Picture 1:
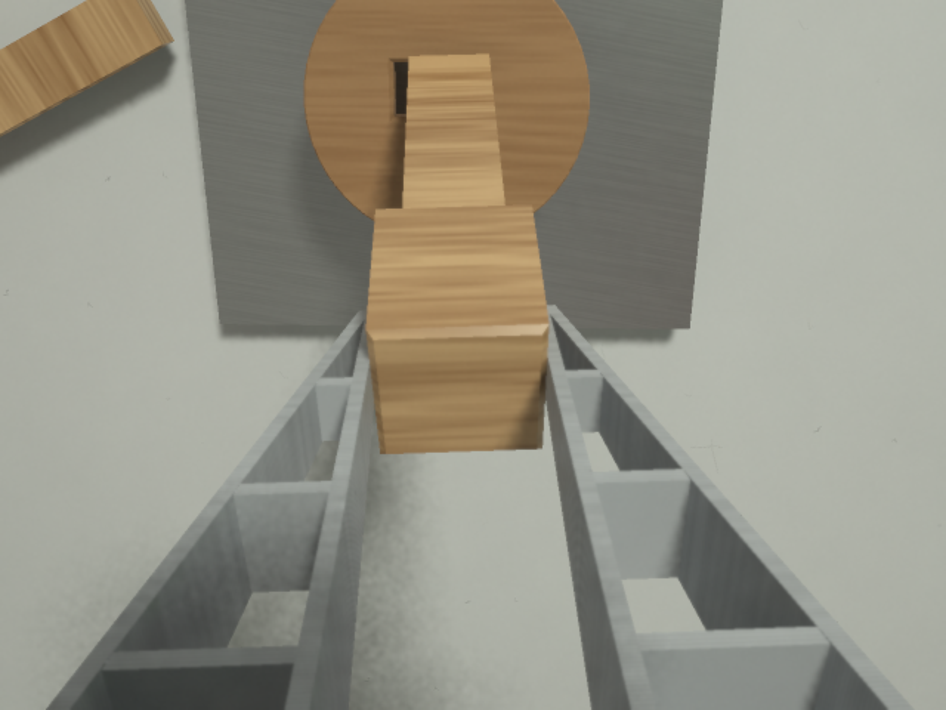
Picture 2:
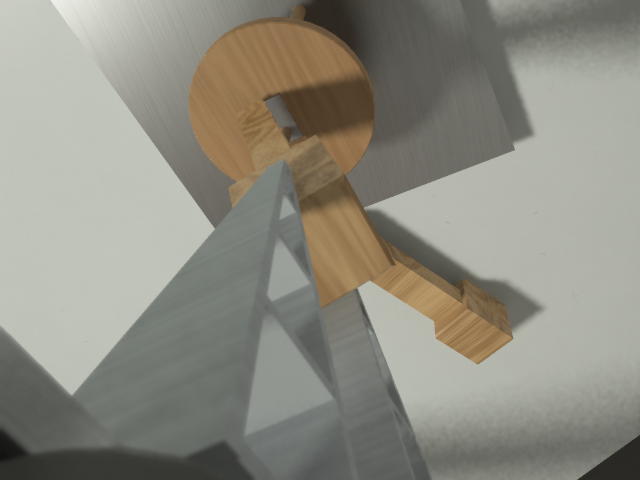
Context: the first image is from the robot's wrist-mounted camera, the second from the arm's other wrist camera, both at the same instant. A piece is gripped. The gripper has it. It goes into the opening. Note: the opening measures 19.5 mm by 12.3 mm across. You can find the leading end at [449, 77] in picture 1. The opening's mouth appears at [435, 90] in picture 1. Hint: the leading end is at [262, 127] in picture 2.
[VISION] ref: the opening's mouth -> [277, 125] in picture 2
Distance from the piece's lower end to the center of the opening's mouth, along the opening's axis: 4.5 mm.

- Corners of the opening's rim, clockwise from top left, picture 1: [392, 62], [478, 63], [477, 118], [393, 117]
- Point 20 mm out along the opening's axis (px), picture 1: [430, 103]
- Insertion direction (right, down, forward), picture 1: [0.02, -0.39, 0.92]
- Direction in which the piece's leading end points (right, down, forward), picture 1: [-0.03, -0.67, 0.75]
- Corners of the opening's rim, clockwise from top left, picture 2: [248, 109], [278, 95], [304, 141], [275, 154]
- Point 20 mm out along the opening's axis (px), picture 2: [270, 152]
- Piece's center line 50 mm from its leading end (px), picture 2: [283, 172]
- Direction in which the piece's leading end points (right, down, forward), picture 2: [-0.20, -0.41, 0.89]
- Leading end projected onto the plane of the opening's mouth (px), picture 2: [263, 121]
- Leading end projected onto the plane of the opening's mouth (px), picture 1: [450, 74]

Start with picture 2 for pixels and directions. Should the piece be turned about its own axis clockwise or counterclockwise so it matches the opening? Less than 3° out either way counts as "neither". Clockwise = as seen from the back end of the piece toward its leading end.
neither

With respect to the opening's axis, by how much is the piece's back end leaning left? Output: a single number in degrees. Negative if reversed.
-11.2

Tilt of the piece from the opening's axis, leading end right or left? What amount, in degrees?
Left, 11.2°

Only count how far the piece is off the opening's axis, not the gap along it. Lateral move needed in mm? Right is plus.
5.0 mm

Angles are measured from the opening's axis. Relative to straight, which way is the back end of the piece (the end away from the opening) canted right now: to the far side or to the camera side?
Camera side

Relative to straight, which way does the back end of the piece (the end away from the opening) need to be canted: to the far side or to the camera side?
Far side
